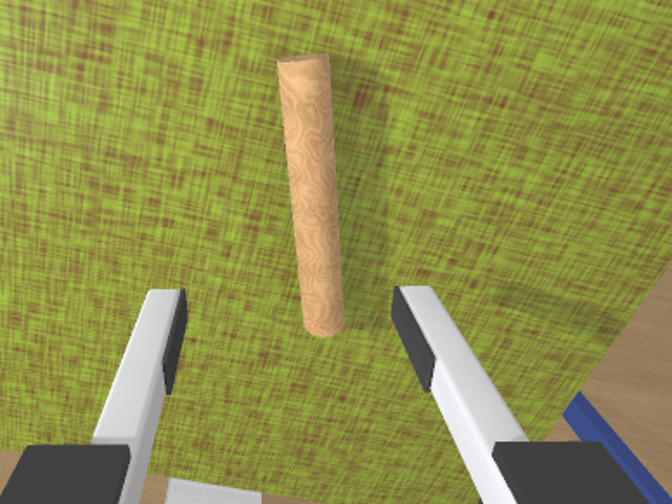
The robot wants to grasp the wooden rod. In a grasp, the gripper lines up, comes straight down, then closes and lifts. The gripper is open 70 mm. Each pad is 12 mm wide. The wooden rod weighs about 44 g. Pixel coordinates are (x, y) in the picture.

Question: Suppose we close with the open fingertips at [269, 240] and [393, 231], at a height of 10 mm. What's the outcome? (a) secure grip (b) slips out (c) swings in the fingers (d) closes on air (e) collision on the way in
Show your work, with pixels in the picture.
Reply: Way in: clear.
The fingers overlap it by 15 mm from their tips.
Width at the pads: 25 mm
Once gripped, the pads press on it about 5° from head-on.
Weight: about 44 g
Center of mass: [314, 207], 20 mm horizontally from the middle of where it's gripped
The pads can hold that.
Answer: a
